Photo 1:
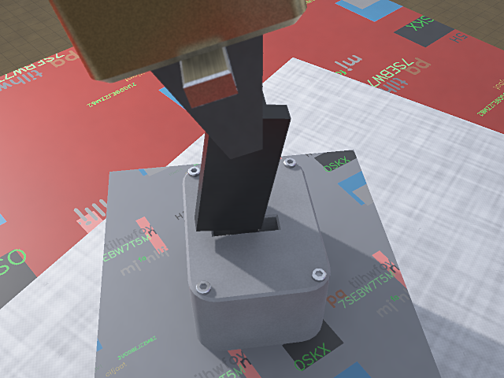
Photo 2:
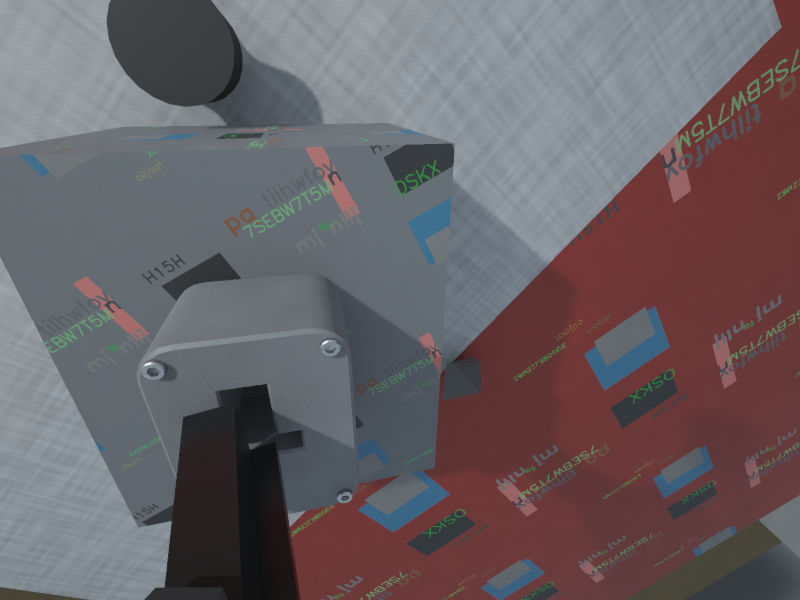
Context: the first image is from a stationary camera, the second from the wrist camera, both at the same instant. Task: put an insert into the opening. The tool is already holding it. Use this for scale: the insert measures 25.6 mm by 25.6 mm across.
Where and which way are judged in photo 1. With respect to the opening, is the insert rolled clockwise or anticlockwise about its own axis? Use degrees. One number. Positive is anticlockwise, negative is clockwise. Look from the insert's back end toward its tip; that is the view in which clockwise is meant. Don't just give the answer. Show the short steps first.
Across its tip, its midline runs from [192, 205] to [255, 204]
Matched to the opening, that would run from [192, 204] to [255, 205]
So it's rolled about 2° anticlockwise
Answer: +2
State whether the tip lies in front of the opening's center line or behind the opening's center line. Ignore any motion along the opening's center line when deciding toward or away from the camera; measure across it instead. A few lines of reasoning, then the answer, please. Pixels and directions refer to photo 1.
Photo 1: tip at [224, 204], opening at [242, 207]
Photo 2: tip at [222, 442], opening at [251, 424]
Let g be the gap along the axis, d the offset away from photo 1's camera, and s the offset to the right in photo 1
s ≈ -7.2 mm
In photo 1 it looks 1.4 mm out along the axis: 0.67 g + 0.74 d + 0.02 s = 1.4
In photo 2 it looks 4.8 mm out along the axis: 0.7 g - 0.7 d - 0.14 s = 4.8
Solving: g = 3.9 mm, d = -1.5 mm
Answer: In front
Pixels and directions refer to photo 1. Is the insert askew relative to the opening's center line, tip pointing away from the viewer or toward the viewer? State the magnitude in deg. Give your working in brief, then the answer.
If it were straight, the insert would be seen about 43° from end-on
It's seen about 41° from end-on
Its back end leans 43 - 41 = 2° toward the viewer, so its tip points away from the viewer
Answer: 2° away
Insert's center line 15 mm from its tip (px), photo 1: [229, 179]
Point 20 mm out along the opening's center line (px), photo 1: [241, 172]
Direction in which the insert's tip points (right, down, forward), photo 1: [-0.16, 0.66, 0.74]
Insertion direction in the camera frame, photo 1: [0.00, 0.69, 0.72]
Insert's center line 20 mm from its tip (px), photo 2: [222, 511]
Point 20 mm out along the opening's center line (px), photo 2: [242, 487]
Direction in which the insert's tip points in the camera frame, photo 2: [-0.37, -0.48, 0.80]
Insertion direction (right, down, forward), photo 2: [-0.22, -0.45, 0.87]
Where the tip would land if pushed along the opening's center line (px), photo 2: [224, 431]
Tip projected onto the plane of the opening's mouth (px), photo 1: [225, 211]
